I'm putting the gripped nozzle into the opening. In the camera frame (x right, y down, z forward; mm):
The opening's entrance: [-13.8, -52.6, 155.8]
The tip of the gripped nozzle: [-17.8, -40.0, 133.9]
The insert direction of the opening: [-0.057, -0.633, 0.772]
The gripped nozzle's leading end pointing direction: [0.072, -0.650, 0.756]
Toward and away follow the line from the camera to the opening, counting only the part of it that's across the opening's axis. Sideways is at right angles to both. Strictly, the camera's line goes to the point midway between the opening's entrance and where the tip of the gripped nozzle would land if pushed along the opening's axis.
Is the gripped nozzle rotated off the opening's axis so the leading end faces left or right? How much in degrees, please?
right, 7.1 degrees

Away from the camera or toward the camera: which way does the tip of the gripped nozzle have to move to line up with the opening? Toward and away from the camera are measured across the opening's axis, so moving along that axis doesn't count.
away

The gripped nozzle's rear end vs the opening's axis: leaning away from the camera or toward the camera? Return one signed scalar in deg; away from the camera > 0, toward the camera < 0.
2.4

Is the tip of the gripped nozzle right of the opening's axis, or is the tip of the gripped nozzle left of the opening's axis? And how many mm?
left, 6.0 mm
